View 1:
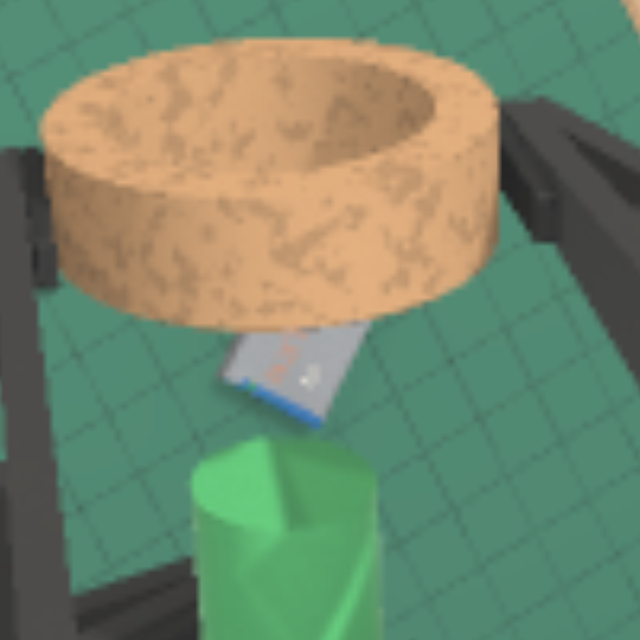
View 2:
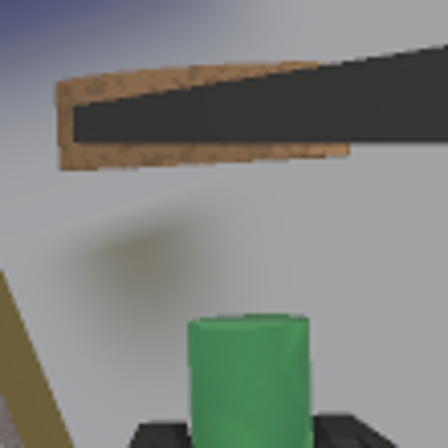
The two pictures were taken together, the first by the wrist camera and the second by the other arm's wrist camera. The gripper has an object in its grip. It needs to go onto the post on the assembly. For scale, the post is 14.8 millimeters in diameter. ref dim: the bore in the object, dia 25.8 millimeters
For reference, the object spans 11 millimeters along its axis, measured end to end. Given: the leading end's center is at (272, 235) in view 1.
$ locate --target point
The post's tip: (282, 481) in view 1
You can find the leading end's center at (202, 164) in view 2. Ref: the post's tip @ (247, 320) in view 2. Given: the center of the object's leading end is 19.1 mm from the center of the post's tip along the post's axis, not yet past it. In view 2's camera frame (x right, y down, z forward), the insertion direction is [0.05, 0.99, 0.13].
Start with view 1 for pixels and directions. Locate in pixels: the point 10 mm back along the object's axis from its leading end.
(266, 117)
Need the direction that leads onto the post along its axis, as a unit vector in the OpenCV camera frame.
[0.10, 0.94, 0.32]
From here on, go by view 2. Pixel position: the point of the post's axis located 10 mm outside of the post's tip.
(244, 238)
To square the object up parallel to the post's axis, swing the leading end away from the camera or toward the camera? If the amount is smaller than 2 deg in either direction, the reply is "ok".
ok
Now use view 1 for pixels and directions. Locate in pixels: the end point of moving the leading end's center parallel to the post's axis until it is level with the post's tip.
(285, 448)
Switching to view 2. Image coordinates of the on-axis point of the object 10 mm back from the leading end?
(199, 80)
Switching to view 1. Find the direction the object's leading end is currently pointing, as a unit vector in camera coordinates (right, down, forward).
[0.10, 0.94, 0.32]
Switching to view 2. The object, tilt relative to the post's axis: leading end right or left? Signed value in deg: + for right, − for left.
0
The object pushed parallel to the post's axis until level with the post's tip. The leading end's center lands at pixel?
(208, 320)
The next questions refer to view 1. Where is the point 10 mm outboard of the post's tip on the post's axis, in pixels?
(276, 369)
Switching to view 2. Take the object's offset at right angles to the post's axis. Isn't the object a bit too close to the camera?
No
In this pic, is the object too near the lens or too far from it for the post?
Too far
